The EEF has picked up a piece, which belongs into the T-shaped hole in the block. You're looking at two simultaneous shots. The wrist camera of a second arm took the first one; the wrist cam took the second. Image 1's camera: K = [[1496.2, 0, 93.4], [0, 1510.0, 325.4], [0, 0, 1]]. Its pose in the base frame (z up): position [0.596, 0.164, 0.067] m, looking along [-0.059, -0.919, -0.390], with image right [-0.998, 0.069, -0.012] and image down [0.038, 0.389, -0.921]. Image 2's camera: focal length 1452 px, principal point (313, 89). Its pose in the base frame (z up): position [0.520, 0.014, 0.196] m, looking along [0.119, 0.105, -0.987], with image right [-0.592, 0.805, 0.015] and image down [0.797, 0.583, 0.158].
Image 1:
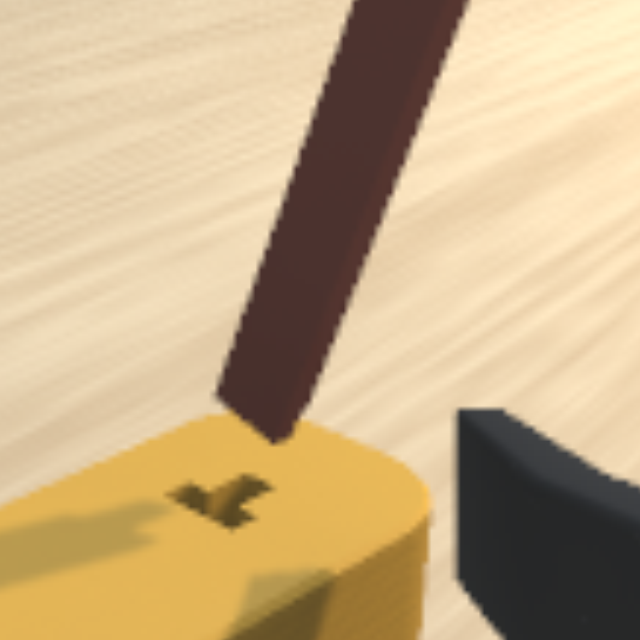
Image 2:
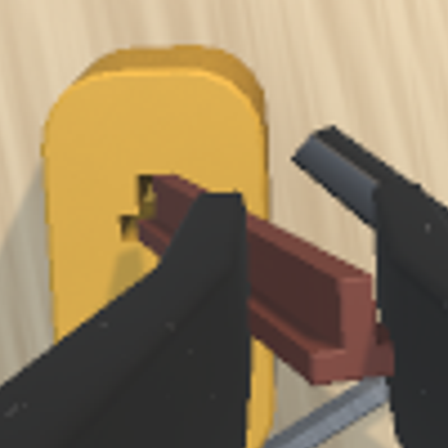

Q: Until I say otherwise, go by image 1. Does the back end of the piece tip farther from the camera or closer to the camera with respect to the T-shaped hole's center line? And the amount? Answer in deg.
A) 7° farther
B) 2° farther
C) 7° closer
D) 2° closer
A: C
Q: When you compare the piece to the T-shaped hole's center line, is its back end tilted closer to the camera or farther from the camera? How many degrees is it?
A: closer, 7°
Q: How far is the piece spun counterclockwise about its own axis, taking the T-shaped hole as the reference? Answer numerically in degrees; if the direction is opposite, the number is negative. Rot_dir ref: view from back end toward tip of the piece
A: 1
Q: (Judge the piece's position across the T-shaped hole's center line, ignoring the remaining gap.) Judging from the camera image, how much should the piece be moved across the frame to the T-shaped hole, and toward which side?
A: 3.9 mm toward the left
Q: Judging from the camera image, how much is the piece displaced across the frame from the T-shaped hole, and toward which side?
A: 3.9 mm toward the right
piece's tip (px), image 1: (269, 412)
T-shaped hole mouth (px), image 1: (229, 496)
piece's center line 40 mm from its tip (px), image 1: (406, 52)
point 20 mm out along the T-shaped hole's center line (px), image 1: (234, 319)
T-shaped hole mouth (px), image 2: (152, 207)
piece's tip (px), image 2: (165, 204)
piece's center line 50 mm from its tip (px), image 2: (254, 261)
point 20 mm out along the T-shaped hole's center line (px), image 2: (138, 243)
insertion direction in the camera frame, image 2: [-0.01, -0.16, 0.99]
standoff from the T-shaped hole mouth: 9.8 mm
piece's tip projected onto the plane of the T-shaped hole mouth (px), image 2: (170, 189)
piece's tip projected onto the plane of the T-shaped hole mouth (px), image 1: (266, 497)
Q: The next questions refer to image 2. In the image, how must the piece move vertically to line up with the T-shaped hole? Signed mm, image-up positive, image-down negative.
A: -2.8 mm
